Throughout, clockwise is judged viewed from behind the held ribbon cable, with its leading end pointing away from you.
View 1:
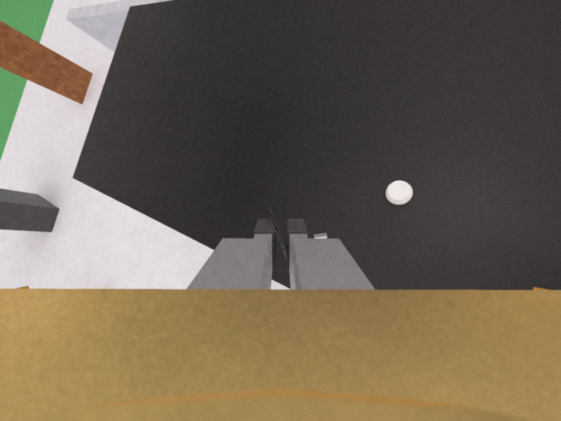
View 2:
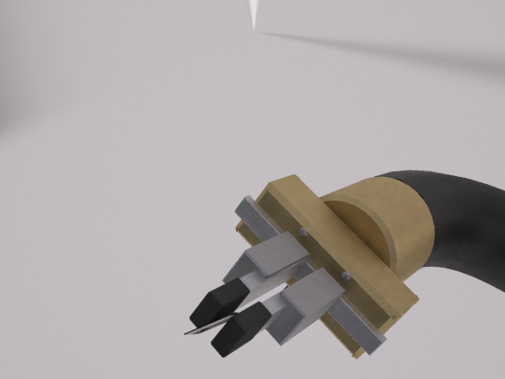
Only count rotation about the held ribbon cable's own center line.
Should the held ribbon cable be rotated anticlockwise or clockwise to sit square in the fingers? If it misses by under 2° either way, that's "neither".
clockwise
